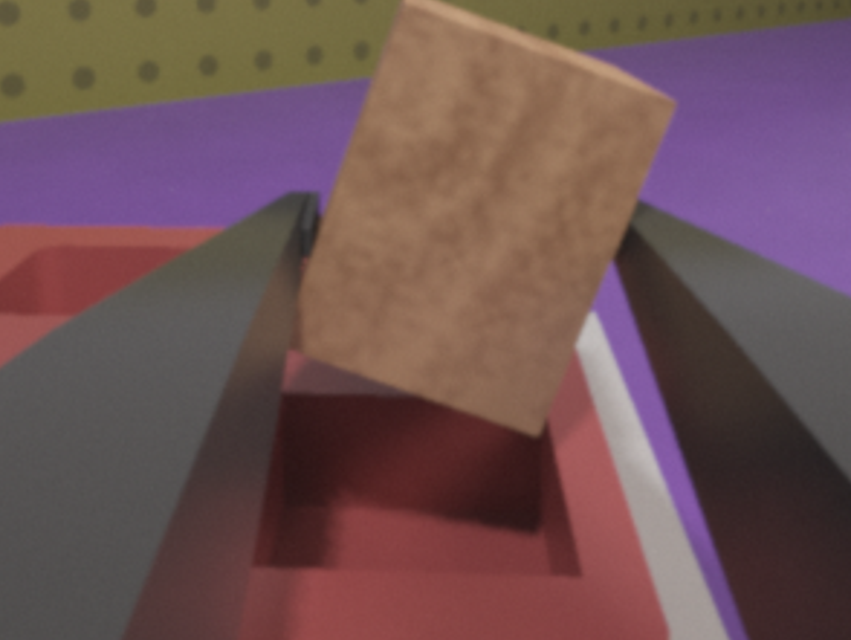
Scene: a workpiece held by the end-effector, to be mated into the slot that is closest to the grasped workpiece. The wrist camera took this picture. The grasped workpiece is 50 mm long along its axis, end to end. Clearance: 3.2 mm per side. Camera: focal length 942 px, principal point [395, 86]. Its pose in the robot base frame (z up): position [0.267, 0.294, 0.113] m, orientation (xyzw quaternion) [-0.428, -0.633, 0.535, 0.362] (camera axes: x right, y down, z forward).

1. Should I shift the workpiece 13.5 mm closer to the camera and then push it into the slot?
Not yet. Tilt the workpiece's top 20.1 degrees left, pivoting on its bottom. Then make that move, and guide it straight in.

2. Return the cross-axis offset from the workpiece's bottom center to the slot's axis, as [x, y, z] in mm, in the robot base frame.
[12.6, 4.7, 0.0]

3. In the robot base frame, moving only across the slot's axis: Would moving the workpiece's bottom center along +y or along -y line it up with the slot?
+y

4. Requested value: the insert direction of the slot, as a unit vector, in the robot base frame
[0.00, 0.00, -1.00]
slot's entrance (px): [407, 469]
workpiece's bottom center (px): [408, 335]
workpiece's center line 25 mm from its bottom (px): [464, 191]
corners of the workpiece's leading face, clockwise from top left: [307, 256], [507, 327], [538, 436], [279, 346]
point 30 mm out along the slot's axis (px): [407, 275]
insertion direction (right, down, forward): [0.00, 0.99, 0.17]
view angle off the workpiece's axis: 68.4 degrees
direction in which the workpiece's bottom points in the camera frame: [-0.34, 0.93, 0.14]
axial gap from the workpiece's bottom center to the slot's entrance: 14.8 mm
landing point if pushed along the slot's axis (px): [408, 422]
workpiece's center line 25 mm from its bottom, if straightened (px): [409, 182]
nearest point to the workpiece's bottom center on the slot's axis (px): [407, 375]
